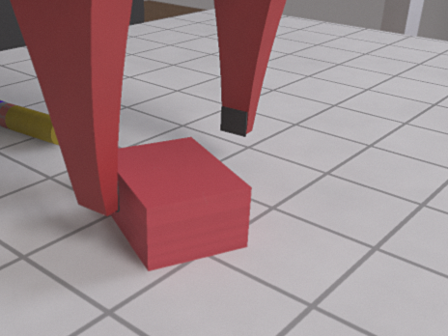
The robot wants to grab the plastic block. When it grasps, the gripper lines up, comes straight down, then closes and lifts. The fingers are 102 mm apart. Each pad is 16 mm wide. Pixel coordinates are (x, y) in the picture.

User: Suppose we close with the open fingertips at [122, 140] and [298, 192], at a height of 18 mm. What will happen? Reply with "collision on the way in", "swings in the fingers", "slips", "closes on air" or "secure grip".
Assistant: slips
